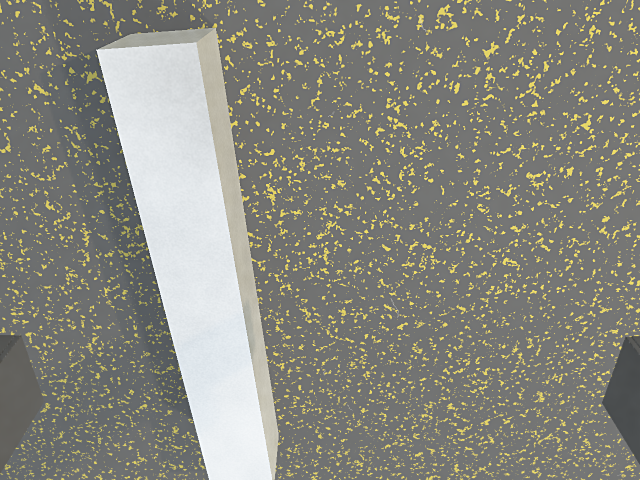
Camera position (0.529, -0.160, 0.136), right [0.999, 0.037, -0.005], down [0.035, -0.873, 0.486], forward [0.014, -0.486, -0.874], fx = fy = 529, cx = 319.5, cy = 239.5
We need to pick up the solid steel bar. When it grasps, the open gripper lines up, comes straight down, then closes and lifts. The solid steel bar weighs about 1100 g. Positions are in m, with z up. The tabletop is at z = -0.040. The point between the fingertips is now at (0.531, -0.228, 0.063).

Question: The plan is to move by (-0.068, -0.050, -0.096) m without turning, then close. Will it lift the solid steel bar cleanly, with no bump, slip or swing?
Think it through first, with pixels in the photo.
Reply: Open fingertips: (5, 287) and (279, 287)
Their height above the table: 0.007 m
Way in: clear.
The fingers overlap it by 0.022 m from their tips.
Width at the pads: 0.026 m
Once gripped, the pads press on it head-on.
Weight: about 1100 g
Center of mass: (213, 297), 0.001 m horizontally from the middle of where it's gripped
The pads can hold that.
Answer: Yes.
